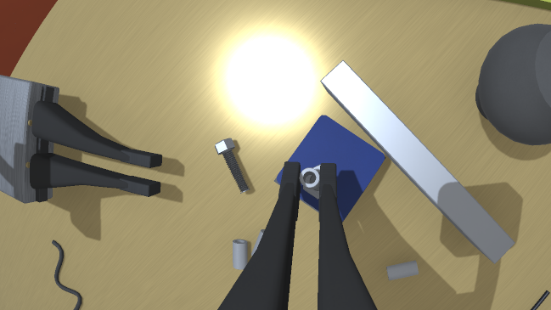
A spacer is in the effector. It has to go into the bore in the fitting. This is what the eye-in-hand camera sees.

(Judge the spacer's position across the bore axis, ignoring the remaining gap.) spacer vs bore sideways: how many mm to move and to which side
4.5 mm, right

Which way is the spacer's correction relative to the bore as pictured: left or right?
Right

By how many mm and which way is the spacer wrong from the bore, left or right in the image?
4.5 mm left

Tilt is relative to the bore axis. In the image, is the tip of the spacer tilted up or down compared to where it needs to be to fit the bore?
down
